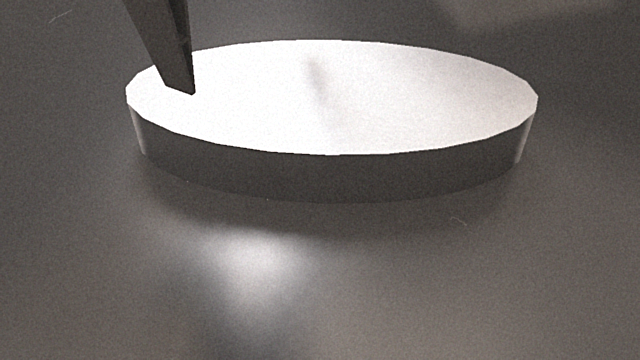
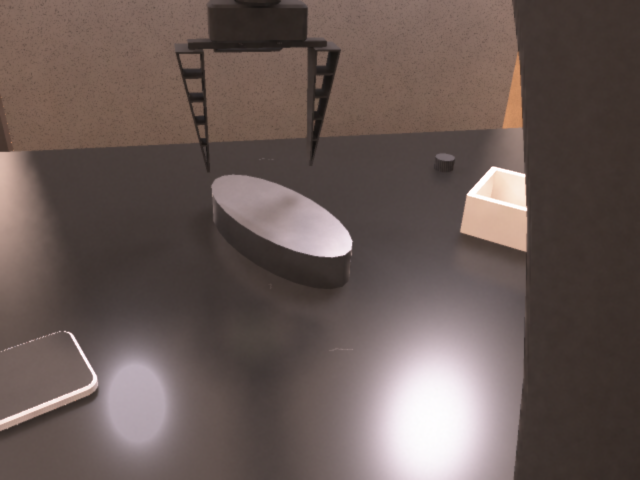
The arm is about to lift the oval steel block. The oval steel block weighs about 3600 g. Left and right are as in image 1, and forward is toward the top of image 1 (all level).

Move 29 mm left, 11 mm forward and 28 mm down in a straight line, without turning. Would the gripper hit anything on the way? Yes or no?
No
